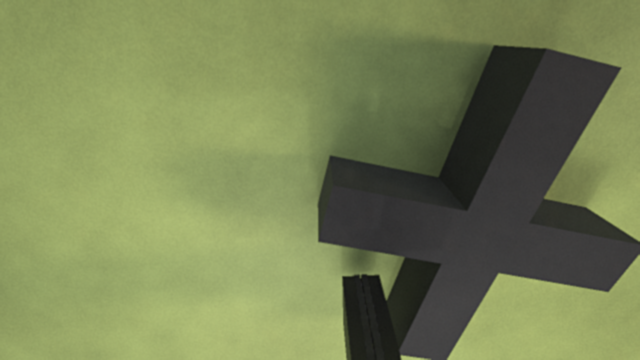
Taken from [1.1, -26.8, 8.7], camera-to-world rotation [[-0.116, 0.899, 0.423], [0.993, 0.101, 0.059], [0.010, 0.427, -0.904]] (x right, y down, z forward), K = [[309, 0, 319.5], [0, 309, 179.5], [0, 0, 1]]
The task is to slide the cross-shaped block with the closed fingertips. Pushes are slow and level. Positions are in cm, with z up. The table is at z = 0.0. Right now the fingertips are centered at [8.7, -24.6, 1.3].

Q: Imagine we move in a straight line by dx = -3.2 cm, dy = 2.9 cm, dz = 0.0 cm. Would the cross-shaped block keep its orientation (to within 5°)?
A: Yes
